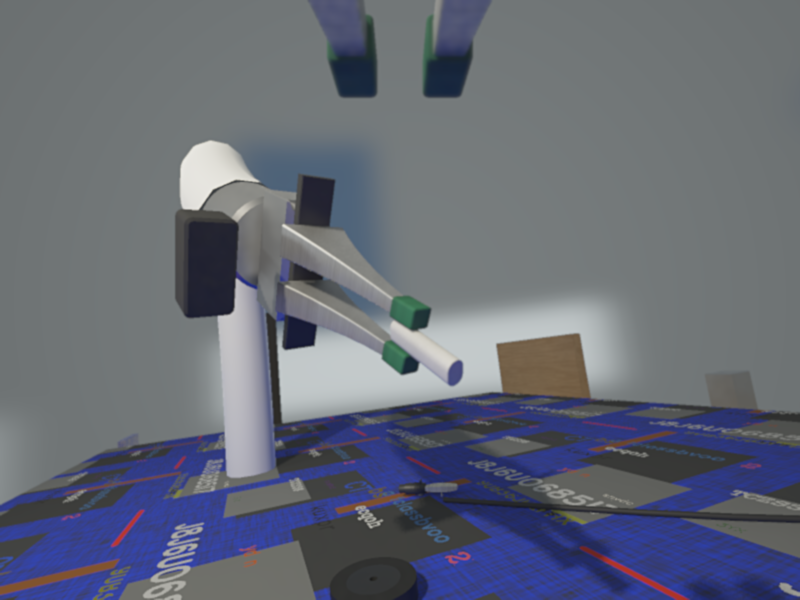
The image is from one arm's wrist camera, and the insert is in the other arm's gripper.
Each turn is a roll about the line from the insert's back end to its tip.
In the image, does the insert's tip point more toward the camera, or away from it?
toward
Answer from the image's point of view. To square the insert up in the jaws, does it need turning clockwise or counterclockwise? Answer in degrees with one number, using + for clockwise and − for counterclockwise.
+16
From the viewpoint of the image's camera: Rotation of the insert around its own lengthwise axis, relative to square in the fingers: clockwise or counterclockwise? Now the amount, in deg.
counterclockwise, 16 degrees
